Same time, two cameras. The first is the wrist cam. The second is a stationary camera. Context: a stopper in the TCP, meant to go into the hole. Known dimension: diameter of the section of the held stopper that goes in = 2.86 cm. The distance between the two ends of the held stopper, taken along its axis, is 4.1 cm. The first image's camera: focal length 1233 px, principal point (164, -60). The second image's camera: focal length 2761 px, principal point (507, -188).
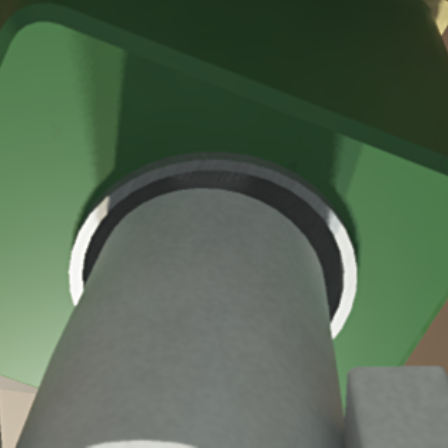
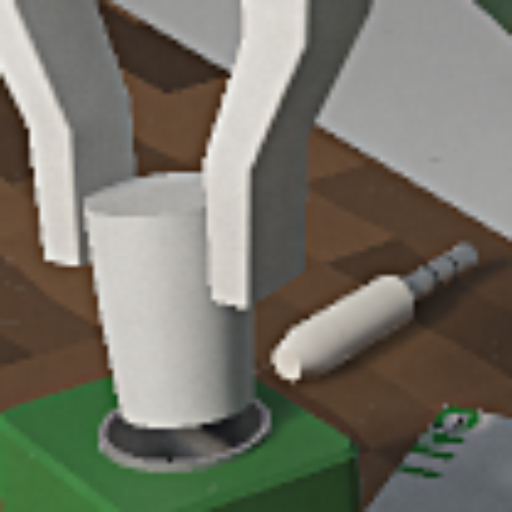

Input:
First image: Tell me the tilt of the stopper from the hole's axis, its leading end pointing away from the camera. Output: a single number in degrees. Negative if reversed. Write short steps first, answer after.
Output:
If it were straight, the stopper would be seen about 39° from end-on
It's seen about 36° from end-on
Its rear end leans 39 - 36 = 3° toward the camera, so its leading end points away from the camera
Final answer: 3
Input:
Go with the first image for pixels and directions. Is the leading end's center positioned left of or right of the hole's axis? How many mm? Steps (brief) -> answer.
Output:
Leading end at (210, 288), hole at (212, 280)
Gap along the axis ≈ 3.5 mm
Pushed straight in, it lands at (209, 268)
Its miss has a component of 2.7 px left
Scale that way ≈ 8.93 px/mm
Offset = 2.7 / 8.93 = 0.3 mm
Final answer: left, 0.3 mm
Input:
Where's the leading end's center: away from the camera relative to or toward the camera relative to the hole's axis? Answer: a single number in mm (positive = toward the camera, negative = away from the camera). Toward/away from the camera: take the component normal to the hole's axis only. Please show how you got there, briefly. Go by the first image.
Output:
The first image: leading end at (210, 288), hole at (212, 280)
The second image: leading end at (187, 403), hole at (184, 425)
Let g be the gap along the axis, d the offset away from the first image's camera, and s the offset to the right in the first image
s ≈ -0.3 mm
In the first image it looks 0.8 mm out along the axis: 0.63 g + 0.78 d = 0.8
In the second image it looks 3.8 mm out along the axis: 0.9 g - 0.34 d - 0.26 s = 3.8
Solving: g = 3.5 mm, d = -1.8 mm
Final answer: 1.8
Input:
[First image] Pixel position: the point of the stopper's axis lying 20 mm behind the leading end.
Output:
(190, 414)
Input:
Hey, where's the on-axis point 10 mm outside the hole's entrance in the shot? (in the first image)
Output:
(213, 342)
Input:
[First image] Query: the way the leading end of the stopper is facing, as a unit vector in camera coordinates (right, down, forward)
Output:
[0.13, -0.33, 0.93]
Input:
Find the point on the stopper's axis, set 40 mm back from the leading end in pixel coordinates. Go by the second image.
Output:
(165, 197)
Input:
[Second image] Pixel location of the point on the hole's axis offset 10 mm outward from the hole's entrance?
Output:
(181, 375)
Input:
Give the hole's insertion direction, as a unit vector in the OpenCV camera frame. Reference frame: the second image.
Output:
[0.04, 0.97, 0.23]
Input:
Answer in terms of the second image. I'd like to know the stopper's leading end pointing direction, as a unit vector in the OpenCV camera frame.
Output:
[0.09, 0.99, 0.13]
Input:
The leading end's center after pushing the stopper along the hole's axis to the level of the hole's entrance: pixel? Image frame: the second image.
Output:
(189, 420)
